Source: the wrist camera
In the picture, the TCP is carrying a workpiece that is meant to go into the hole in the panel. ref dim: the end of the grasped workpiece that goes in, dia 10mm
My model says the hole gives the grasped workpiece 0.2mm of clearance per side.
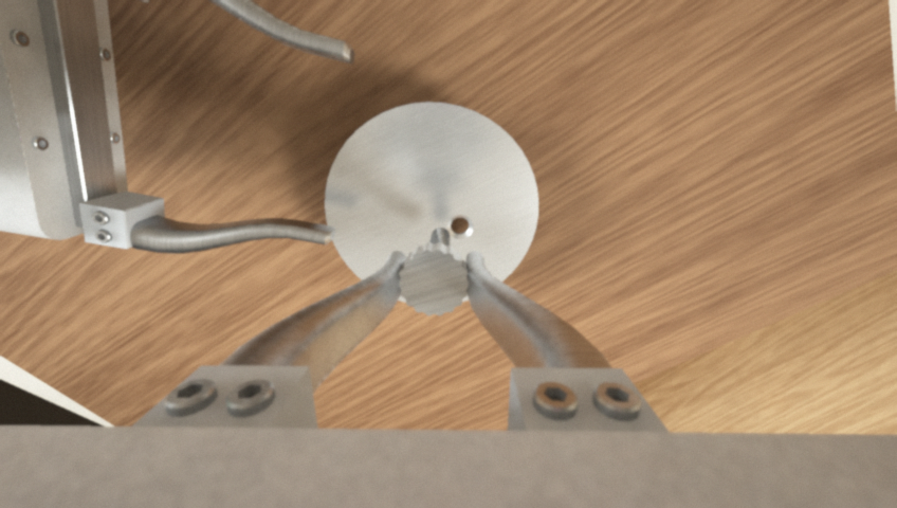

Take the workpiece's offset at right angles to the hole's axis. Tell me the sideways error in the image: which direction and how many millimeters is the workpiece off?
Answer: Left, 11 mm
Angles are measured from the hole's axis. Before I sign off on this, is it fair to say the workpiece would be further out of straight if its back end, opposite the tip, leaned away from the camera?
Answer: No
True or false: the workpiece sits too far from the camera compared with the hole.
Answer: False
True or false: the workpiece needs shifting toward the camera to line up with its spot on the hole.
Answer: False
